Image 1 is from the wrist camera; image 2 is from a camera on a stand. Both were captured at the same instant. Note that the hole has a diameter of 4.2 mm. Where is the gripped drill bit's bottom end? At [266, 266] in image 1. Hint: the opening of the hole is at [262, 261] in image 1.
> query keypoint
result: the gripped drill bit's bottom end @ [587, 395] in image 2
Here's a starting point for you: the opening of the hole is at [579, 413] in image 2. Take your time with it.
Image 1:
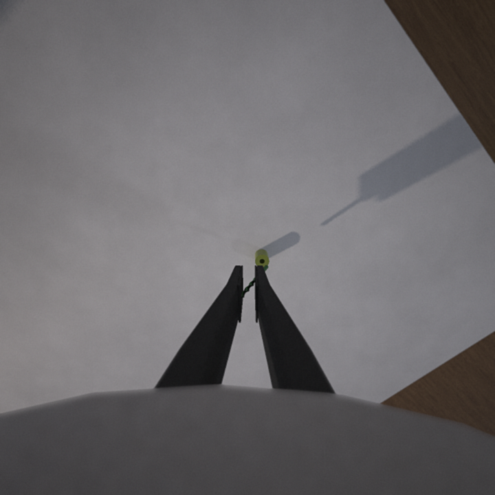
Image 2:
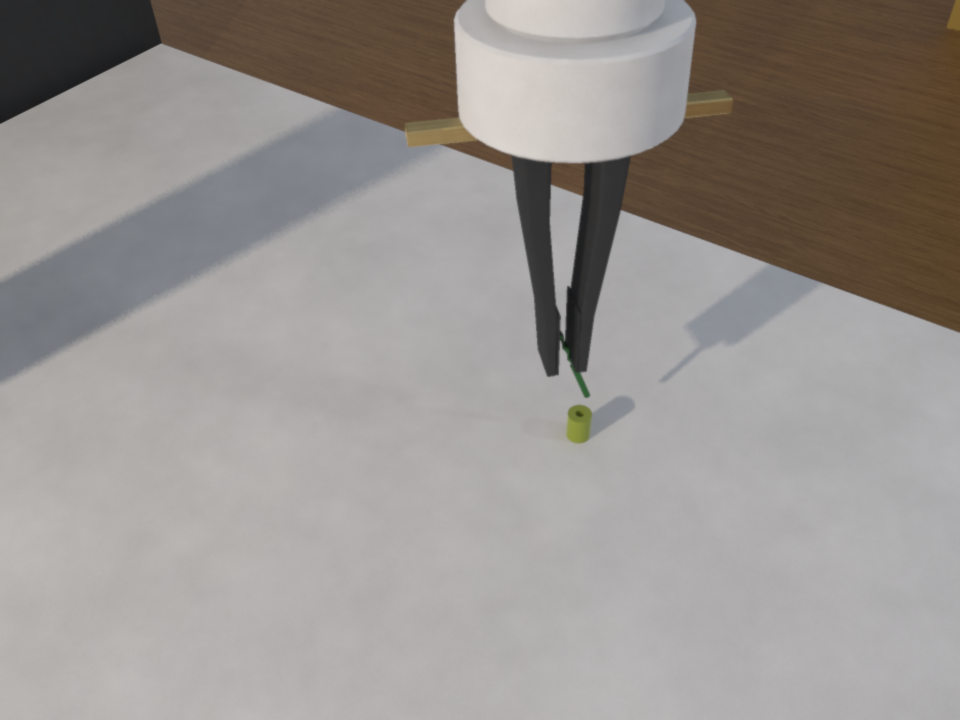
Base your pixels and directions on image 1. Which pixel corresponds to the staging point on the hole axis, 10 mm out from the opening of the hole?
[262, 265]

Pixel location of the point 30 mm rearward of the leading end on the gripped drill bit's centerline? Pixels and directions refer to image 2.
[568, 353]

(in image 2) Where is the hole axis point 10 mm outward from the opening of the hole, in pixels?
[581, 399]

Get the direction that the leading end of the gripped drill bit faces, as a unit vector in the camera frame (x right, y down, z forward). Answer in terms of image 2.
[0.36, 0.64, 0.68]

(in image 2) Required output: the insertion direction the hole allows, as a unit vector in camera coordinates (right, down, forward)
[0.02, 0.72, 0.70]

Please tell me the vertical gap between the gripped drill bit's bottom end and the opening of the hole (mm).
12 mm

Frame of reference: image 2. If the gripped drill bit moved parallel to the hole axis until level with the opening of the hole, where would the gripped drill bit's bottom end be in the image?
[585, 412]

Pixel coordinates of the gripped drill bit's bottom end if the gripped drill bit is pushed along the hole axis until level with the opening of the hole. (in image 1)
[265, 261]

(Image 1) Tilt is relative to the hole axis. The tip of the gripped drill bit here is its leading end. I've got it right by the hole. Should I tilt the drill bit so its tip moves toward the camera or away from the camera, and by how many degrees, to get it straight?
Tip toward the camera, 5°

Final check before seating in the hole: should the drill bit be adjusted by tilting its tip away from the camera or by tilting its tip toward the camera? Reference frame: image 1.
It should be adjusted by tilting its tip 5° toward the camera.

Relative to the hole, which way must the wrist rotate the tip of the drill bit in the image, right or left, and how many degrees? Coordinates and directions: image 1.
Left, 20 degrees

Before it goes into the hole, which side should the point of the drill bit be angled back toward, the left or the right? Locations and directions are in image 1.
It should be angled back toward the left.

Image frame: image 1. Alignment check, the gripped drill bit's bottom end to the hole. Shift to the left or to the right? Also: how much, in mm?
Left, 3 mm

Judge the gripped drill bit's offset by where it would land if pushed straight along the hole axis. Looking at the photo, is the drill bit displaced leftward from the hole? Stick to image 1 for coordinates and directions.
No
